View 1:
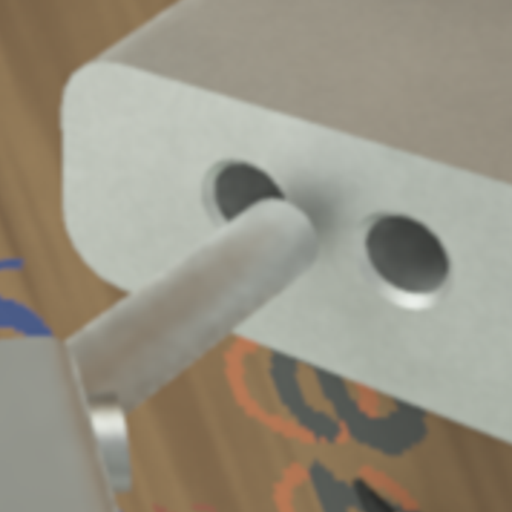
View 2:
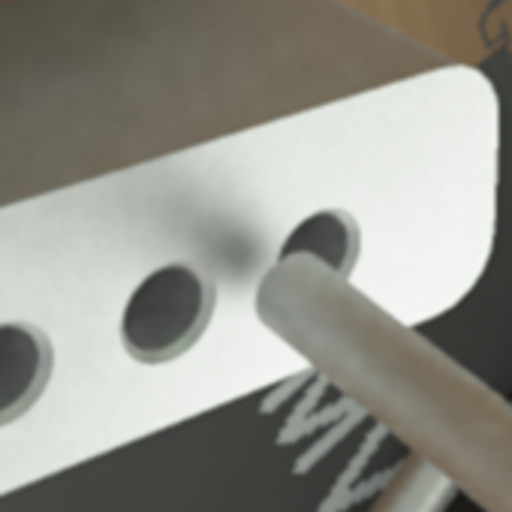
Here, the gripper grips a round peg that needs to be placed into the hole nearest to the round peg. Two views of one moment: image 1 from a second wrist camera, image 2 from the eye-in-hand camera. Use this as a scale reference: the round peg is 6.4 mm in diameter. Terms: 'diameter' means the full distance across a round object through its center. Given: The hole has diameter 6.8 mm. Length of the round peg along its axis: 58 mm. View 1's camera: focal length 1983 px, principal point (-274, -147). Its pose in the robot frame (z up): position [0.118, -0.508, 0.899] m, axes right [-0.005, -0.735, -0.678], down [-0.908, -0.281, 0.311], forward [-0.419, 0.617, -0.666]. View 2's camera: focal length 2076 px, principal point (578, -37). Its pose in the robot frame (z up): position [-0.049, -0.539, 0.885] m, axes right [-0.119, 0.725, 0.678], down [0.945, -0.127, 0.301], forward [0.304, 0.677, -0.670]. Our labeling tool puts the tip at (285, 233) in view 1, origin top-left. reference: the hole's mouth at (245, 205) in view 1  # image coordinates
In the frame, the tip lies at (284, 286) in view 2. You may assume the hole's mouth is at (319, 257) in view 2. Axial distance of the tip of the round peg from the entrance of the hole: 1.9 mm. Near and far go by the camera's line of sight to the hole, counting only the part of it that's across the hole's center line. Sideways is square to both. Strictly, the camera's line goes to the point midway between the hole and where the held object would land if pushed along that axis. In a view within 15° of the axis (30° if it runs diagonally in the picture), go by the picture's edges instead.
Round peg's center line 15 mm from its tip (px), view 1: (187, 308)
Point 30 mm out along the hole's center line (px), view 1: (35, 384)
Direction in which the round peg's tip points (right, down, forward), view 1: [0.69, -0.24, 0.69]
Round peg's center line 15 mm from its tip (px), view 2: (409, 385)
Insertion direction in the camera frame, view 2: [-0.68, -0.30, 0.67]
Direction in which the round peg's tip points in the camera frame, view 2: [-0.68, -0.37, 0.64]
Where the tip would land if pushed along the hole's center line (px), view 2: (269, 275)
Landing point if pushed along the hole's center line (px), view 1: (297, 223)
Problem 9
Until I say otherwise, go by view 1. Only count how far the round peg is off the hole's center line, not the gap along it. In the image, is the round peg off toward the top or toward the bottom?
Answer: Bottom
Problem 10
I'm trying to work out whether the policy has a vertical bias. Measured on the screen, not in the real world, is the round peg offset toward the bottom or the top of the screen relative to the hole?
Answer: Bottom
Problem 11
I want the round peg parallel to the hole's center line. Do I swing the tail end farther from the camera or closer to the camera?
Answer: Farther
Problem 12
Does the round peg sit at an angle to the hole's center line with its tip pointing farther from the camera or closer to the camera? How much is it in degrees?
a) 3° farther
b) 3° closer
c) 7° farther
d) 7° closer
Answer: a
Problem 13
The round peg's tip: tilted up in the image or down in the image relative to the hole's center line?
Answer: Down
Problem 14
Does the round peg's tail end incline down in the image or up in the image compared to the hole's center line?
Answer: Up
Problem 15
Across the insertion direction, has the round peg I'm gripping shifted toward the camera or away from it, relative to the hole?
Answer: It has shifted toward the camera.
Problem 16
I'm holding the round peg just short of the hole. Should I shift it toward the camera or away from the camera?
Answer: I should shift it away from the camera.
